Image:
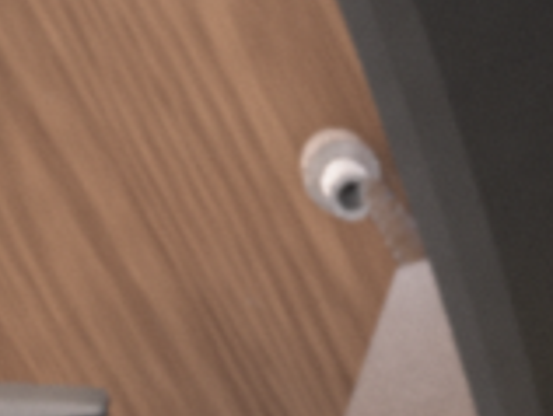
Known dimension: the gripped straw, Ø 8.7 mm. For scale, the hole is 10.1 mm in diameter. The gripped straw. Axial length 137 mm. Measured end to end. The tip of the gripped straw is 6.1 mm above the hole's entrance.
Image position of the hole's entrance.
(352, 196)
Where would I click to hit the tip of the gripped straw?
(372, 190)
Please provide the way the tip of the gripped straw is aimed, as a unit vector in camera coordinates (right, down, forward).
[-0.01, -0.31, 0.95]
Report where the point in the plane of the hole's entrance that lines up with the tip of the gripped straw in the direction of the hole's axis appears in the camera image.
(370, 187)
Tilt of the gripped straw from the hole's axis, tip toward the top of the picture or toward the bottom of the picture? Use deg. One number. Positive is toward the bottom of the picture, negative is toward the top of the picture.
0
